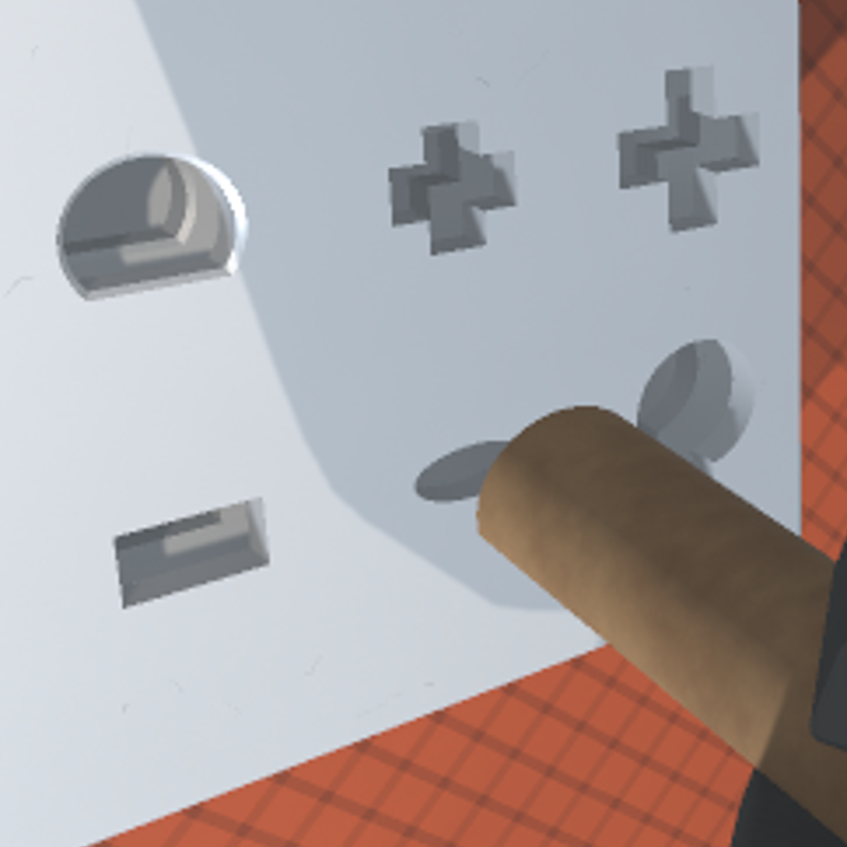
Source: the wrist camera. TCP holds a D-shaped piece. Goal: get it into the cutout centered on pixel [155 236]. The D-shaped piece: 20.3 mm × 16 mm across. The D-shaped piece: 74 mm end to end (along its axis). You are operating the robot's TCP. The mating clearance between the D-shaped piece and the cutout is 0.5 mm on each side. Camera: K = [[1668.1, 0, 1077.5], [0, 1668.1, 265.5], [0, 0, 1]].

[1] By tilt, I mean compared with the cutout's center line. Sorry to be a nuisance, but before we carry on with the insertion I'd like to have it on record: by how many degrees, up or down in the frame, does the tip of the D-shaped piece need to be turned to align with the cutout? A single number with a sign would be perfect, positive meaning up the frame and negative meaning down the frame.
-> -4°

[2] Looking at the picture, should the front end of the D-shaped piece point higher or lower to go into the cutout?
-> lower

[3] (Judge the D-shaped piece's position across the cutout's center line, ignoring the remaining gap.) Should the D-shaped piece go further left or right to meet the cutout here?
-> left

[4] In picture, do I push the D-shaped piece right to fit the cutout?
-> No

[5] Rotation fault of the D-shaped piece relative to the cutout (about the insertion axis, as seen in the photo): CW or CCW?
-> CW

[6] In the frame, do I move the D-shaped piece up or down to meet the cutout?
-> up

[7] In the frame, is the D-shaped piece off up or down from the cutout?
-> down

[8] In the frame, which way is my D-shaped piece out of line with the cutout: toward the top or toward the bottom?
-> bottom
